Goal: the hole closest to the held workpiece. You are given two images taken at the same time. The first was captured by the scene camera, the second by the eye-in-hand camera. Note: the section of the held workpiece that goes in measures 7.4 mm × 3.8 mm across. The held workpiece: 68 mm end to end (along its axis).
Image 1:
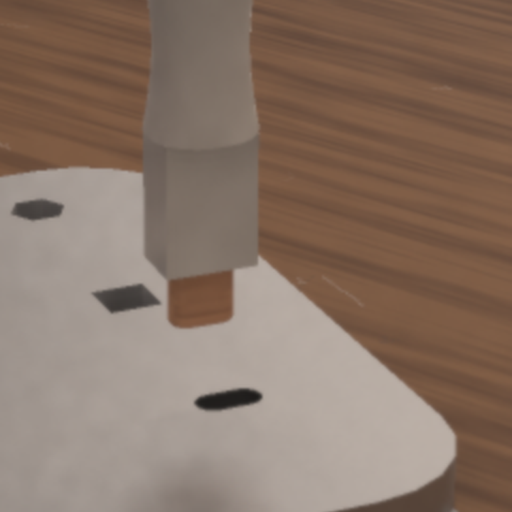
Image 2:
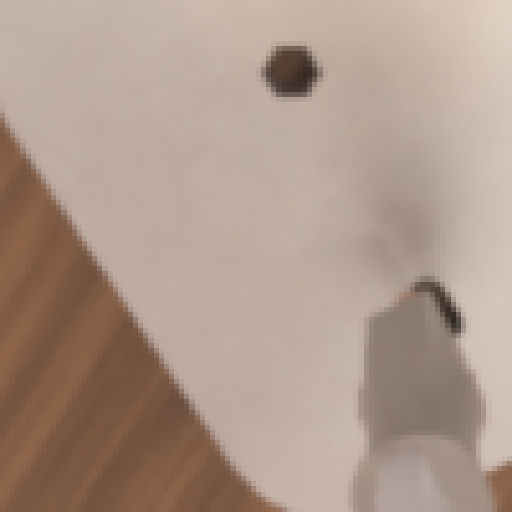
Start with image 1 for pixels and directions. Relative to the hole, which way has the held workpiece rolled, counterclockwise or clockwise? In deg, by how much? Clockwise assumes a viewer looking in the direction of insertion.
Clockwise, 1.8 degrees

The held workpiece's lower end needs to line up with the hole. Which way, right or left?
Right

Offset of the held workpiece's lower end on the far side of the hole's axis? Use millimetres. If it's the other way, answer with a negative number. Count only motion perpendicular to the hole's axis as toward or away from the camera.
-1.5
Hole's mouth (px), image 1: (228, 399)
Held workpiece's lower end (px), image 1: (200, 318)
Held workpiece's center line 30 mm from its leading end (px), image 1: (200, 58)
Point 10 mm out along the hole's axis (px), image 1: (228, 316)
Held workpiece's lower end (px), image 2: (421, 321)
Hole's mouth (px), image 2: (436, 310)
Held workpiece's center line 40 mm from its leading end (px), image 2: (422, 494)
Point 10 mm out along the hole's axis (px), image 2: (438, 345)
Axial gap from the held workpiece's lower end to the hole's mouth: 10.4 mm
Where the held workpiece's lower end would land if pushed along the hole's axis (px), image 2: (419, 286)
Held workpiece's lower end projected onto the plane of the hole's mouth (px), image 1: (201, 405)

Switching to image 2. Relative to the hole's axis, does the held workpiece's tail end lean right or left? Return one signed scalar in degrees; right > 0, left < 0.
-1.0
